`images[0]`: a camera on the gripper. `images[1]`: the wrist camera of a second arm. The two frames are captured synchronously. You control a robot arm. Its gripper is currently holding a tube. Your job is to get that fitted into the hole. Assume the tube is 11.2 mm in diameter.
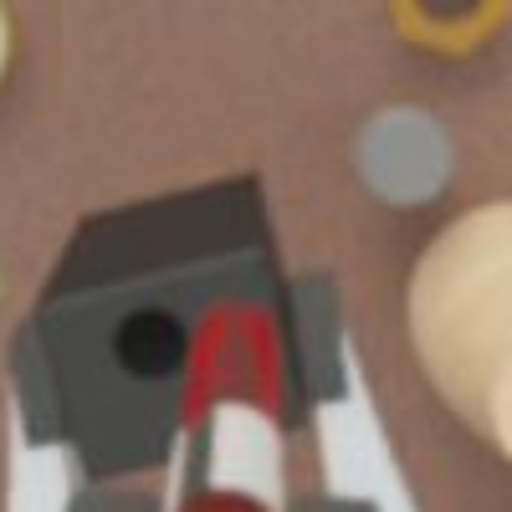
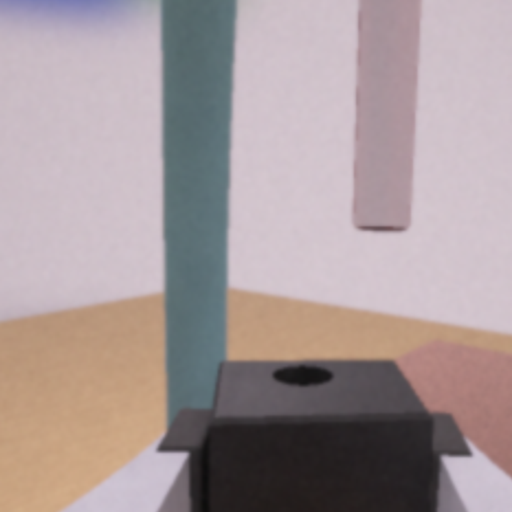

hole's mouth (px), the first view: (151, 343)
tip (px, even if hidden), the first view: (234, 339)
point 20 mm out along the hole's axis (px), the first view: (142, 384)
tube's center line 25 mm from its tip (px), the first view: (231, 398)
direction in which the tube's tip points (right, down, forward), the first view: [-0.03, -0.19, 0.98]
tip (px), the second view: (381, 228)
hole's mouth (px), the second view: (303, 375)
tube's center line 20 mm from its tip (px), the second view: (385, 122)
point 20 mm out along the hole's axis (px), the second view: (305, 272)
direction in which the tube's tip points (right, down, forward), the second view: [-0.03, 0.98, 0.20]
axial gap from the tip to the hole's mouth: 28 mm
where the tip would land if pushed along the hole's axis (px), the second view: (374, 365)
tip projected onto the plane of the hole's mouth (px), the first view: (236, 288)
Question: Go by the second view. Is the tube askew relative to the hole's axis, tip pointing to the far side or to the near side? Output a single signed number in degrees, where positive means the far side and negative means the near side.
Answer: 0
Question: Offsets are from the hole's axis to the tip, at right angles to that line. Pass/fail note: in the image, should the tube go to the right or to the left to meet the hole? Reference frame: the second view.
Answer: To the left
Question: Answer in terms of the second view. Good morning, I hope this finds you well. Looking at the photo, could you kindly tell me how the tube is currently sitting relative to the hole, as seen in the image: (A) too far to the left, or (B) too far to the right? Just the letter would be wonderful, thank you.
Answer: B
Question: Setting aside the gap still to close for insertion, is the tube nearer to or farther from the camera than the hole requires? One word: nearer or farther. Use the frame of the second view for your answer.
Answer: farther
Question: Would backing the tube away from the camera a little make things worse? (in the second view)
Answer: Yes
